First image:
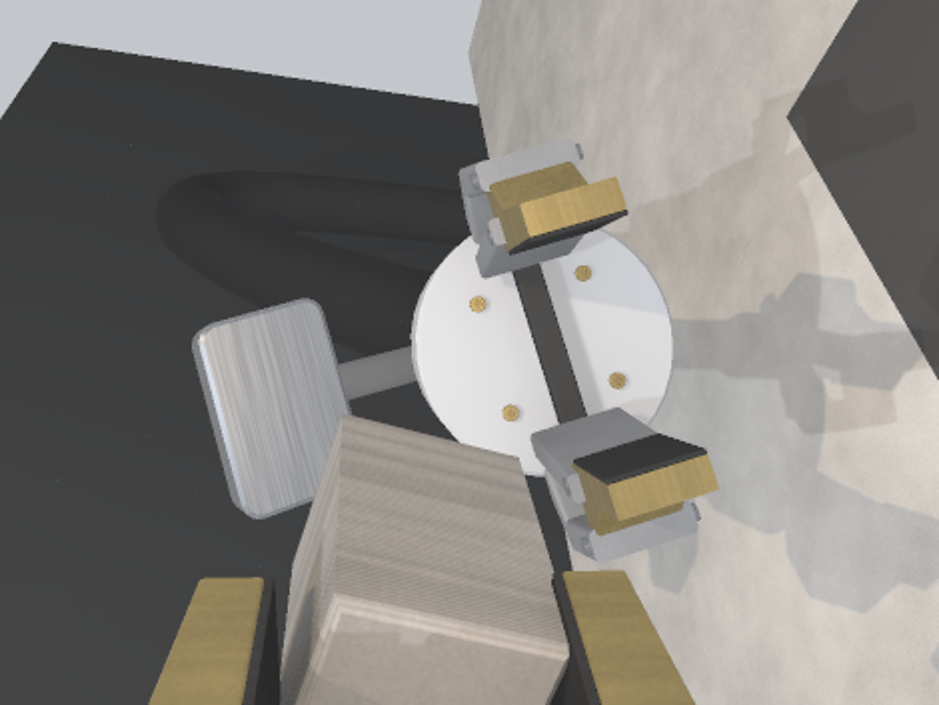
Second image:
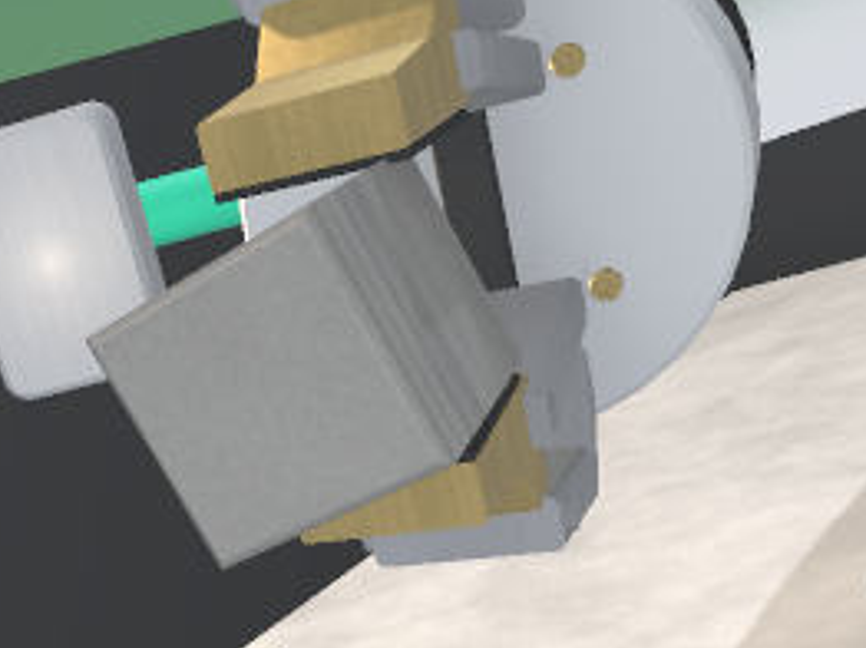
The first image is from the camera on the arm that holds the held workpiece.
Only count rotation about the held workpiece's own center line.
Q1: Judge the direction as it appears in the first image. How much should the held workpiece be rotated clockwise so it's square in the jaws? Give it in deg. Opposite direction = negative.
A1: -17
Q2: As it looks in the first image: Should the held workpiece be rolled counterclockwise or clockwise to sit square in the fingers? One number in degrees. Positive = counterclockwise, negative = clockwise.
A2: 17
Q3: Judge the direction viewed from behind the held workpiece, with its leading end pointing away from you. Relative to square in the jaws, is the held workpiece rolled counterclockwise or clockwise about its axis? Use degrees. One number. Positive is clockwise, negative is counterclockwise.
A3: 17
